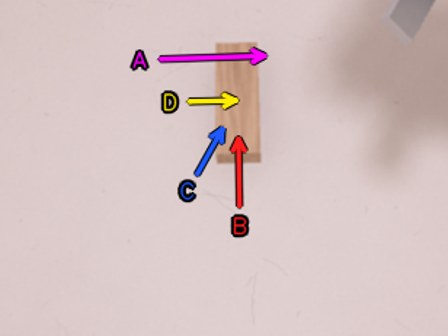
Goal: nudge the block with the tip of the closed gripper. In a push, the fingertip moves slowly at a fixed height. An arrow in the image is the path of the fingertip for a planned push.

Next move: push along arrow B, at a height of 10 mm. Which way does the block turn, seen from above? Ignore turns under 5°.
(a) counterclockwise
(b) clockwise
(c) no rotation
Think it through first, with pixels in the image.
The push goes from (239, 205) to (238, 138).
In the image, it goes mostly up.
The center of mass is at (237, 101).
The push's line passes through the center of mass.
Pushing up, through the center of mass, slides it with almost no turn.
Answer: c
